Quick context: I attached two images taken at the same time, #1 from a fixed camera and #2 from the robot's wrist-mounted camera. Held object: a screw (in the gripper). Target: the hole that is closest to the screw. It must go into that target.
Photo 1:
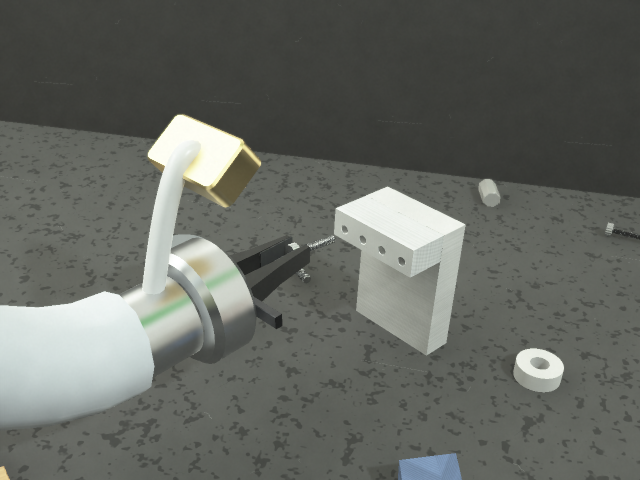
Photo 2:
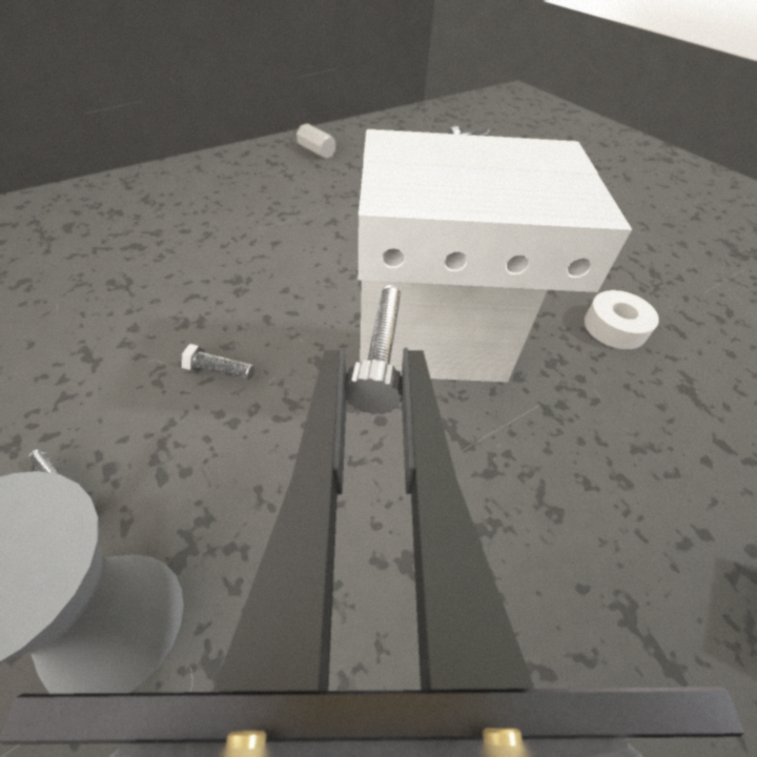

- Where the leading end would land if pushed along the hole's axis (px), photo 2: (391, 269)
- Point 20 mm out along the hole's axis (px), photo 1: (325, 238)
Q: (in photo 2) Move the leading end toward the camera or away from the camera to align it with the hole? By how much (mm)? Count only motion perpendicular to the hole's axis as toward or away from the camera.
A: 4.1 mm toward
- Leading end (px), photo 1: (333, 239)
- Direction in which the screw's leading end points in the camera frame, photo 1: [0.80, -0.28, 0.53]
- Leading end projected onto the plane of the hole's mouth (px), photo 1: (343, 234)
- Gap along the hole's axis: 11.3 mm
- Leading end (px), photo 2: (391, 292)
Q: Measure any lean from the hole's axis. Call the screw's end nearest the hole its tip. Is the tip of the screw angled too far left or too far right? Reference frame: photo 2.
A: Too far right
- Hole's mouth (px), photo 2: (393, 258)
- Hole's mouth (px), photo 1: (344, 229)
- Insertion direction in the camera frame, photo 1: [0.73, -0.32, 0.61]
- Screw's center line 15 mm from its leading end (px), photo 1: (317, 244)
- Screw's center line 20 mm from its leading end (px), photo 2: (382, 340)
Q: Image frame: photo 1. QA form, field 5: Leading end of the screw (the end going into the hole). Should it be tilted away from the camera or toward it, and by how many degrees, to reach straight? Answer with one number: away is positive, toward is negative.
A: 5.2°
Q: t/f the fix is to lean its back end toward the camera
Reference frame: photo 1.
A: true
